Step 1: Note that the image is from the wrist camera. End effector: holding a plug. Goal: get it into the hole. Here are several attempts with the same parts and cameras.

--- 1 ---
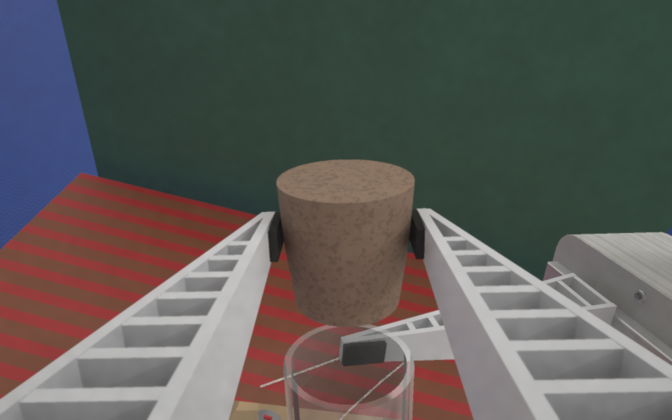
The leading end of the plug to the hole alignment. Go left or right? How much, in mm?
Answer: 0 mm
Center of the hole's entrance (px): (348, 361)
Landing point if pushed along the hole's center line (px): (348, 355)

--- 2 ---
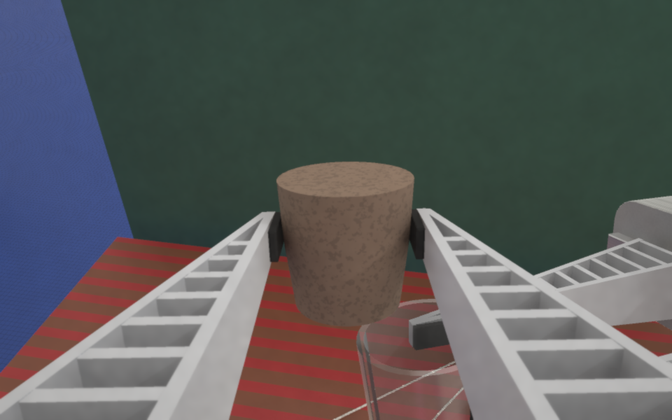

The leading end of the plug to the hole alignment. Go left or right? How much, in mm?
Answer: 20 mm right
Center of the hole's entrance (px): (424, 332)
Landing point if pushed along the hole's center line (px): (354, 335)

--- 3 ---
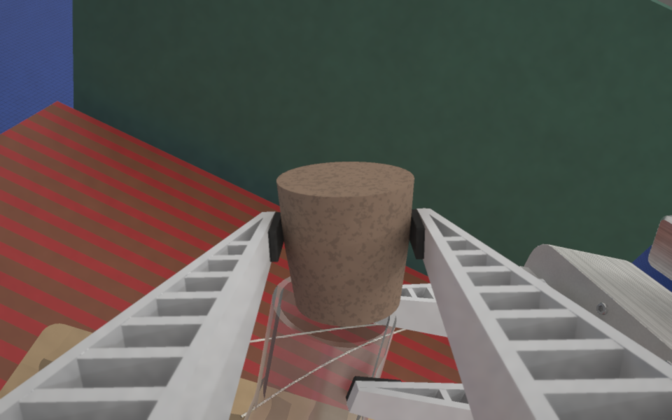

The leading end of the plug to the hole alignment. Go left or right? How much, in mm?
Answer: 3 mm left
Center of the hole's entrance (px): (335, 305)
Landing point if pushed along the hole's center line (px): (341, 325)

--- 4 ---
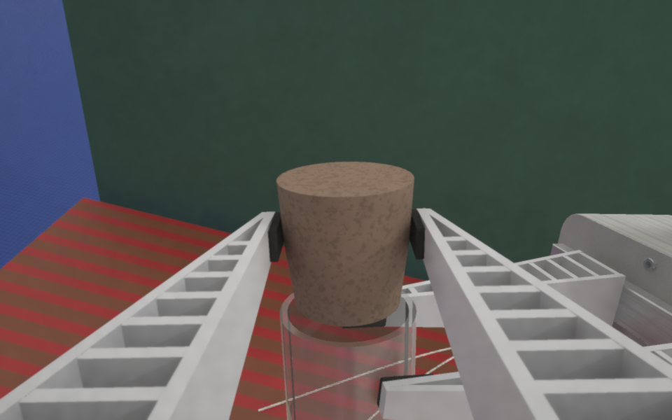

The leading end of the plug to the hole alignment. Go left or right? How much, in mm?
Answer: 0 mm
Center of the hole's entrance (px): (347, 308)
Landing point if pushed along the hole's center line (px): (347, 308)

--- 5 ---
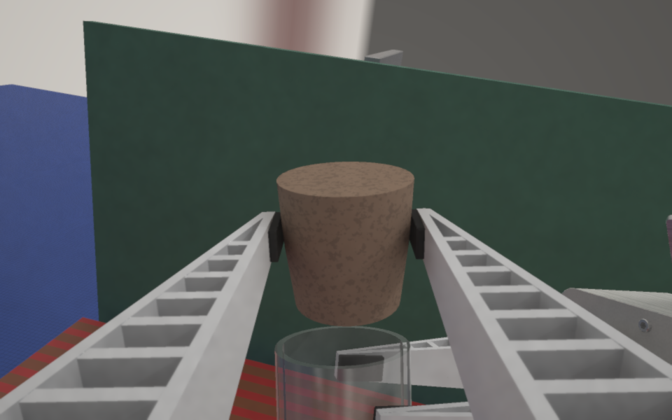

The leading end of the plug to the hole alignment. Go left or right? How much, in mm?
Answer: 2 mm left
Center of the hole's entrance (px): (342, 344)
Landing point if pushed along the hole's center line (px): (348, 346)

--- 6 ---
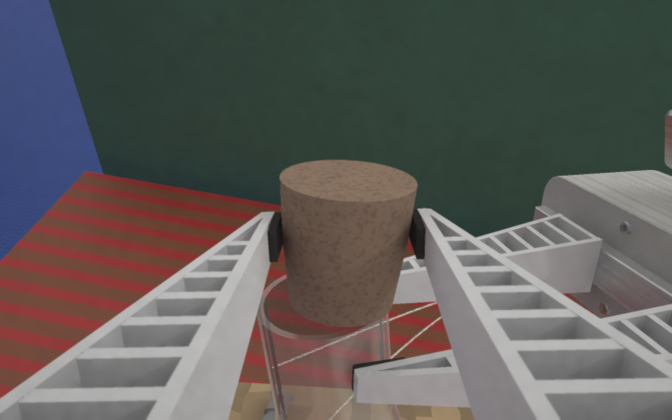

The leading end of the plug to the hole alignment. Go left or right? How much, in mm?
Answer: 6 mm left
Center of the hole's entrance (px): (321, 298)
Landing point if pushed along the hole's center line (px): (341, 305)
